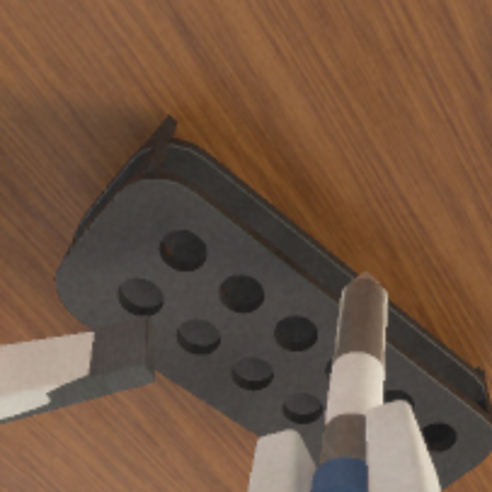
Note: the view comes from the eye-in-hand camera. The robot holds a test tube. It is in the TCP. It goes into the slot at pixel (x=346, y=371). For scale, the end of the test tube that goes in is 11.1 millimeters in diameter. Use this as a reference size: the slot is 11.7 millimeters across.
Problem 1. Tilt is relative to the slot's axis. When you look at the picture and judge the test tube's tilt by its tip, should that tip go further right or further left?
The tip should go further left.
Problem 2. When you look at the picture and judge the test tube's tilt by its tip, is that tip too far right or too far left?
The tip is too far right.
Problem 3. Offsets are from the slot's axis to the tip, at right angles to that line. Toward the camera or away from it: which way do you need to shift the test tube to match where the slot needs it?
Away
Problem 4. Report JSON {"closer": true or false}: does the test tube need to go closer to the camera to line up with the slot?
{"closer": false}
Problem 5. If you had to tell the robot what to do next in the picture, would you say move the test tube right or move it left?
I'd say move it left.
